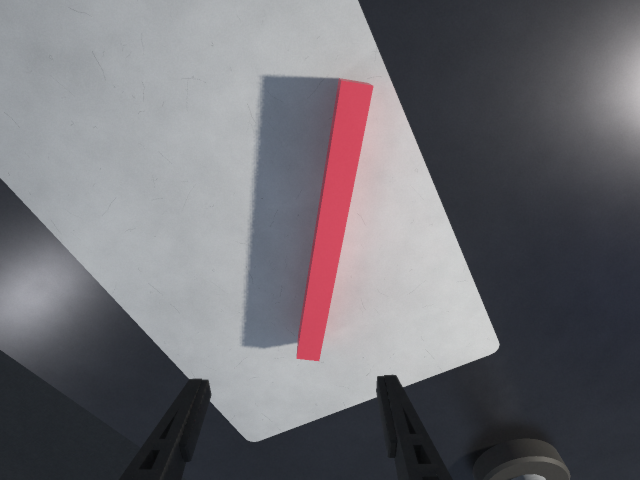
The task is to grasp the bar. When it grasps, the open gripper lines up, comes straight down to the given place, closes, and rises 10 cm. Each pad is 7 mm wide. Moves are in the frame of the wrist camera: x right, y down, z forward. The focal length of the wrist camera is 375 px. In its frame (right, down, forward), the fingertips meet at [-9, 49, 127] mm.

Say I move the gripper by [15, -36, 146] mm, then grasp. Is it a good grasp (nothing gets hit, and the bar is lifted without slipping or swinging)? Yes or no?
Yes

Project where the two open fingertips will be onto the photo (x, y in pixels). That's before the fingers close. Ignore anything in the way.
[289, 259] and [366, 257]

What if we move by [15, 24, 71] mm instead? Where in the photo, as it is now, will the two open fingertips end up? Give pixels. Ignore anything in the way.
[277, 379] and [384, 377]

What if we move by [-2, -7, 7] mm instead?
[210, 358] and [367, 355]

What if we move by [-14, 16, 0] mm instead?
[169, 432] and [334, 429]

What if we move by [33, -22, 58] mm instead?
[312, 295] and [426, 293]

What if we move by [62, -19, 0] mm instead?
[392, 330] and [558, 327]

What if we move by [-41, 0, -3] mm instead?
[83, 389] and [252, 386]
